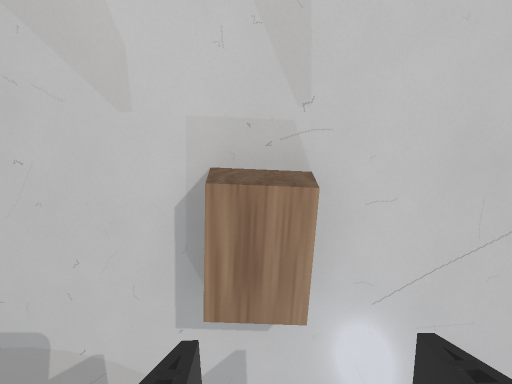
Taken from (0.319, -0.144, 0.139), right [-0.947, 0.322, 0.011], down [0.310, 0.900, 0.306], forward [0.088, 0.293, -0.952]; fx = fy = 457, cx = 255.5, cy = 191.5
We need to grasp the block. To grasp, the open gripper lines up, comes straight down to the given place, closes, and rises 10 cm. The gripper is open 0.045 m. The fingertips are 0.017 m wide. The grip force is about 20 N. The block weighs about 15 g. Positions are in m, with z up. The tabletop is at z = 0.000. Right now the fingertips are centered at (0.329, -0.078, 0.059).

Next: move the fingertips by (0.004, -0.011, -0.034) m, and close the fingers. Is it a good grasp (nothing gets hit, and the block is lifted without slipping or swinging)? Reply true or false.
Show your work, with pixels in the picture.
Open fingertips: (185, 262) and (348, 257)
Their height above the table: 0.025 m
Way in: clear.
Between the pads: nothing. They close 0.008 m short of it.
Answer: false

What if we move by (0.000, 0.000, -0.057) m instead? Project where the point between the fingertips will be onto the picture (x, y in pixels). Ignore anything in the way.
(287, 254)

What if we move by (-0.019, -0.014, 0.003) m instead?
(383, 298)

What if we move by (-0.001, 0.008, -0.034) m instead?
(304, 311)
